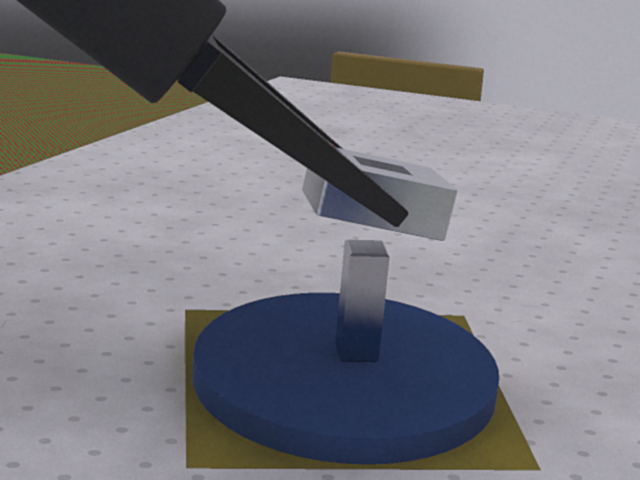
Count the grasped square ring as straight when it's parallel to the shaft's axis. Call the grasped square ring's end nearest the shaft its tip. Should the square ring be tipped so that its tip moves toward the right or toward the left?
Its tip should move toward the right.

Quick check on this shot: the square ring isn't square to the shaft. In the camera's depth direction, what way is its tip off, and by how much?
Toward the camera, 11°

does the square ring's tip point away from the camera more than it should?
no

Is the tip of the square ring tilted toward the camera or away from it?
toward

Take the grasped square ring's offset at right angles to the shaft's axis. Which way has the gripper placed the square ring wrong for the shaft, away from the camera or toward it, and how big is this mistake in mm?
Toward the camera, 2 mm.
